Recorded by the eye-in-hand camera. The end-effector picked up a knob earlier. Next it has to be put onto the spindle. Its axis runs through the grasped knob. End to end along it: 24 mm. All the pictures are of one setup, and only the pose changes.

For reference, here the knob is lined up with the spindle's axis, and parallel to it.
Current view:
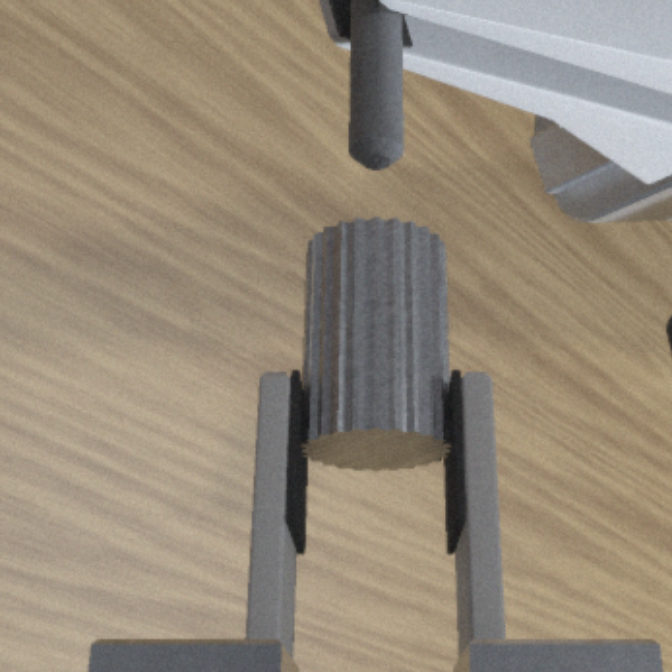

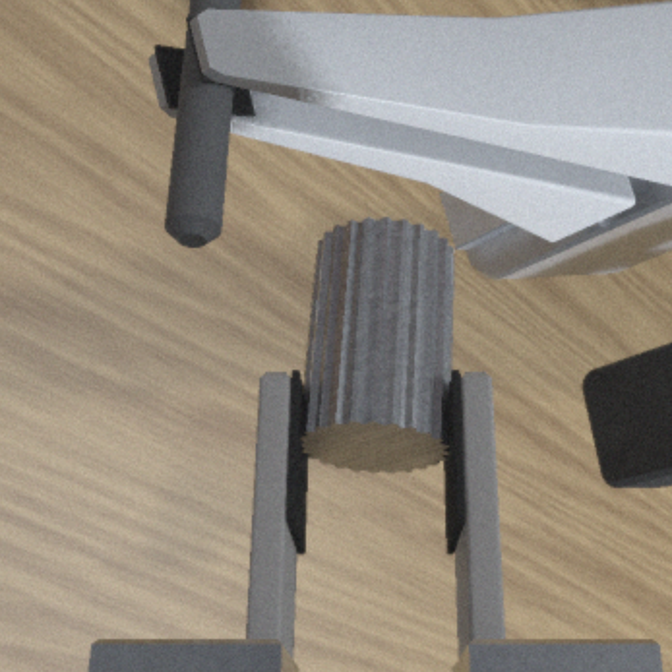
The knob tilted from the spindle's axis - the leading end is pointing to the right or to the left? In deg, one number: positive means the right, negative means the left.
3.3

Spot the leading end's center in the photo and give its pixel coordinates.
[385, 253]

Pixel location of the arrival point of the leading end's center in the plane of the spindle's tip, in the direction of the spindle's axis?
[385, 241]

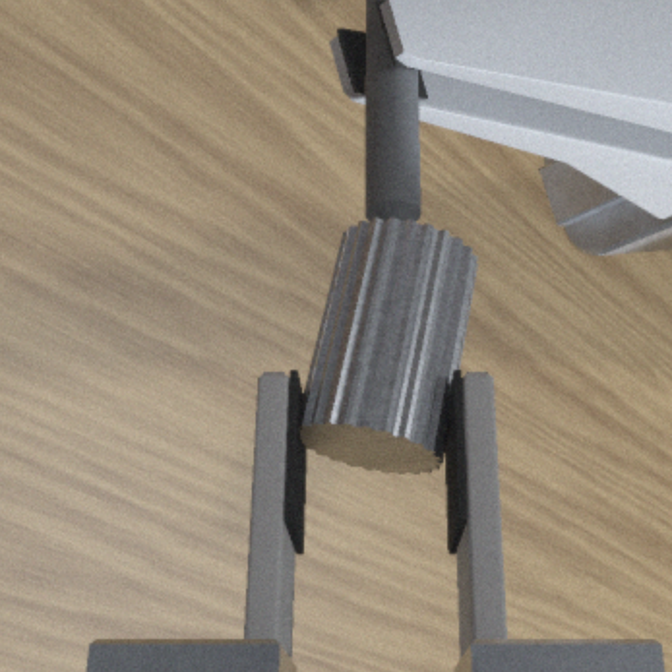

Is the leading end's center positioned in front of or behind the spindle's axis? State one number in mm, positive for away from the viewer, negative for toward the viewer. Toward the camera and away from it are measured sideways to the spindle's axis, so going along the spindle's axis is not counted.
0

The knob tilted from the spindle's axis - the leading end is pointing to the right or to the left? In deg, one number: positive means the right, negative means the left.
11.4

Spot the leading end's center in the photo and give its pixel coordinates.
[409, 253]

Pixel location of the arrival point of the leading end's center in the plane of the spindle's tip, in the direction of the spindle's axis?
[408, 224]

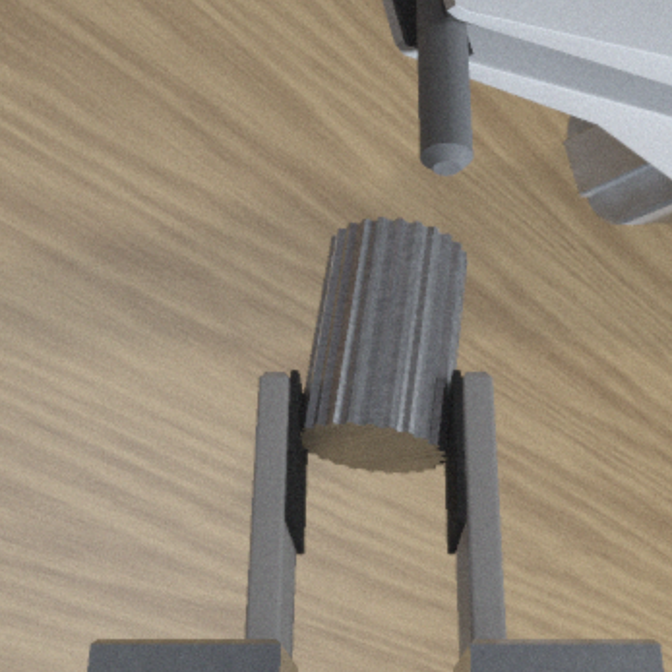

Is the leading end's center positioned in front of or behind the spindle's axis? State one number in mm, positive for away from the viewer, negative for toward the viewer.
-3

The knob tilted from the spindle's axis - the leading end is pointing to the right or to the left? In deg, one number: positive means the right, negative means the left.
7.5

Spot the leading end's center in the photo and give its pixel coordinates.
[398, 253]

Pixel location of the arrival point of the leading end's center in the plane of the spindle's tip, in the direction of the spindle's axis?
[397, 156]
